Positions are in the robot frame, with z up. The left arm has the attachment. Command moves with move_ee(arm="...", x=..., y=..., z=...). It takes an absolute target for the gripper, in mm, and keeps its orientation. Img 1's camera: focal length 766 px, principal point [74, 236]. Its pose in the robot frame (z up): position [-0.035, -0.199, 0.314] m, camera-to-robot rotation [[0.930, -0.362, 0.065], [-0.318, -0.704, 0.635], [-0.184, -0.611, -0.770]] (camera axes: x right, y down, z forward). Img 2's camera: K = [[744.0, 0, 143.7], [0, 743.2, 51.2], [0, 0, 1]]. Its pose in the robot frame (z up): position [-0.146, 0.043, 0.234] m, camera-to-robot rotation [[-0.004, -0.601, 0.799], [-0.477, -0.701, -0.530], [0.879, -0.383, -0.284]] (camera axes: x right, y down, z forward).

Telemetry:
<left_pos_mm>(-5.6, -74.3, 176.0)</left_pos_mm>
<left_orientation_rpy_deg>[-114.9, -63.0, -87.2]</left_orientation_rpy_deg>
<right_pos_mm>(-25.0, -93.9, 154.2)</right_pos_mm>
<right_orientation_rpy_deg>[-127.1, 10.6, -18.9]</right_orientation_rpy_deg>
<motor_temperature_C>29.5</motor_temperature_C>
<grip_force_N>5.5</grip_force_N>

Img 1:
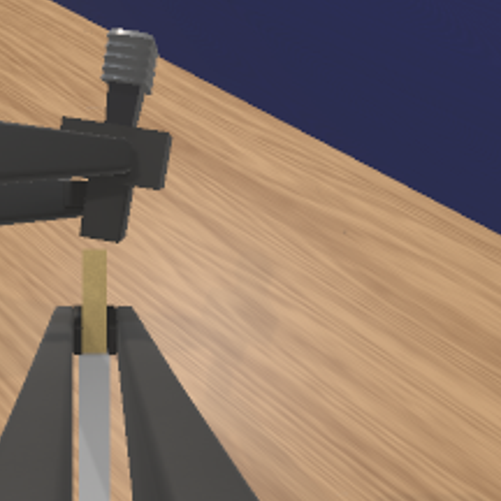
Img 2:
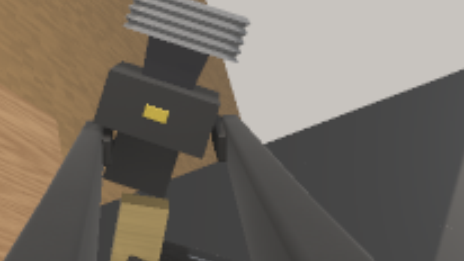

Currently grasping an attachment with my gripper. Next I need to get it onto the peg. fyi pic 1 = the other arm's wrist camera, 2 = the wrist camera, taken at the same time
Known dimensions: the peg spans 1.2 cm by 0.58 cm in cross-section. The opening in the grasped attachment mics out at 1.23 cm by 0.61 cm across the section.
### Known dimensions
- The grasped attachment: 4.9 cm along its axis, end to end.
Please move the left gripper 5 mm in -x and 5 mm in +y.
move_ee(arm="left", x=-10.6, y=-69.3, z=176.0)
